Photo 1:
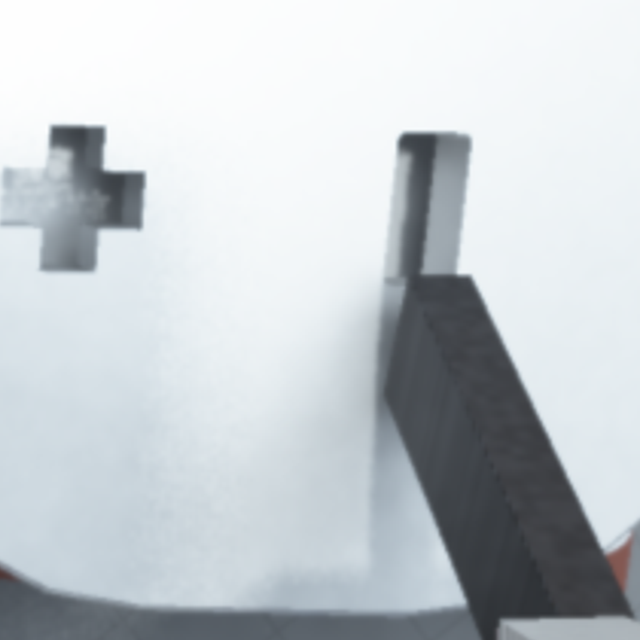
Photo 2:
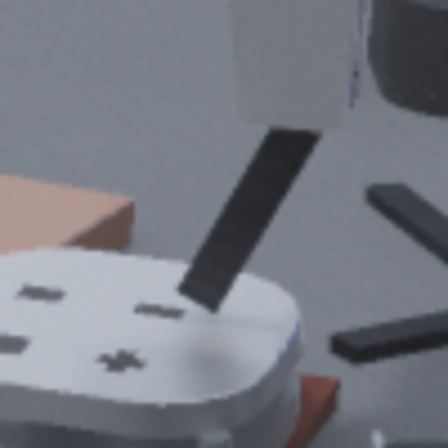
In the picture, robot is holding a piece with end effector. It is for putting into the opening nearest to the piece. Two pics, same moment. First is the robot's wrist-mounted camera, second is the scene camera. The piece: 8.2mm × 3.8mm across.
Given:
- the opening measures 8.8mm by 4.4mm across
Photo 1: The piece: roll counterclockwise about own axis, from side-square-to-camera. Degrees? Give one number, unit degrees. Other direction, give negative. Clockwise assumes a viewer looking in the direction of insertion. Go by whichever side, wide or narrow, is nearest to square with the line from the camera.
-29
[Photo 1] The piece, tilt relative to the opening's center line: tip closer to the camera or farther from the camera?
Closer
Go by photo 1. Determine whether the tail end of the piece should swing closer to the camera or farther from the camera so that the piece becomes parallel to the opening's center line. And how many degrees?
Closer, 7 deg
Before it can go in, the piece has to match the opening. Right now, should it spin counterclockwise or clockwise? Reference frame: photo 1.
clockwise
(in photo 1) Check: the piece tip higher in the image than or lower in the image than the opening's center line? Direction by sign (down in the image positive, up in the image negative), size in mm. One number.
7
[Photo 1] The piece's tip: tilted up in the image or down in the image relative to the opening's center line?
Up
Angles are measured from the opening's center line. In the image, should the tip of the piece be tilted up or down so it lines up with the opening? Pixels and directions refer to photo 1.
down
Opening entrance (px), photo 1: (427, 209)
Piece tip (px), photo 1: (427, 336)
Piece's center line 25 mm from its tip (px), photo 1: (543, 603)
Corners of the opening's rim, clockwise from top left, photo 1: (397, 129), (473, 132), (455, 287), (381, 285)
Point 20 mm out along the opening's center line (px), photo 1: (543, 229)
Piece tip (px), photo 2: (197, 298)
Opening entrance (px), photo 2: (159, 311)
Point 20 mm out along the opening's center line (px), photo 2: (160, 206)
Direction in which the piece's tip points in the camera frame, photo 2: [-0.38, 0.77, 0.52]
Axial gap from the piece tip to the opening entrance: 4 mm
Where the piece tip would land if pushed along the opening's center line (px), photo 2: (197, 317)
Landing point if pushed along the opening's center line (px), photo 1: (408, 330)
